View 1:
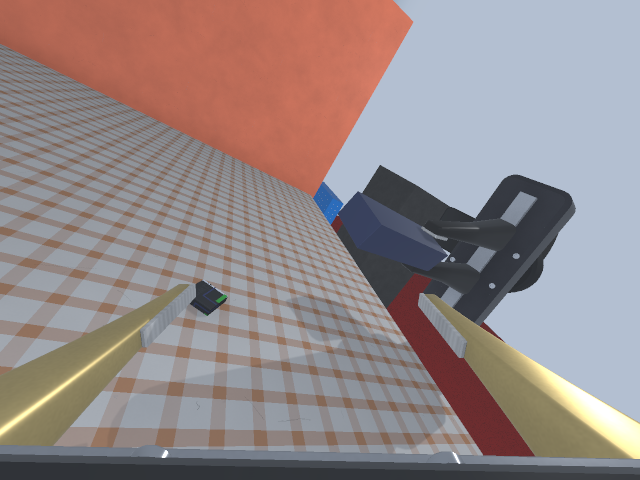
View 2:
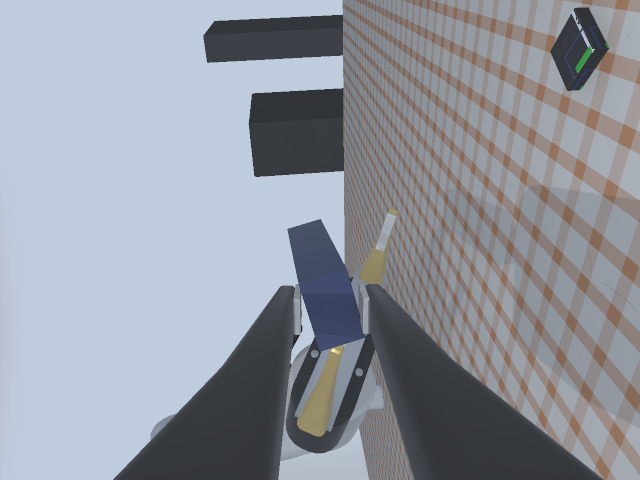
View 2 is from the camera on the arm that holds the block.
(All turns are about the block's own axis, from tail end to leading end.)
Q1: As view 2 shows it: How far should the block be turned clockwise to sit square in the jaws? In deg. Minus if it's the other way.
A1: +15
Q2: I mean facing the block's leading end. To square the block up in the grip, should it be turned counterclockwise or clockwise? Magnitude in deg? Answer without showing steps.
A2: 15° counterclockwise
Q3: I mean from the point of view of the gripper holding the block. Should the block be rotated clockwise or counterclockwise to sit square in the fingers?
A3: clockwise
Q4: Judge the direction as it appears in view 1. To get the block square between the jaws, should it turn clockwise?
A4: no
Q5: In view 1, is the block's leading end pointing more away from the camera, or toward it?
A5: toward
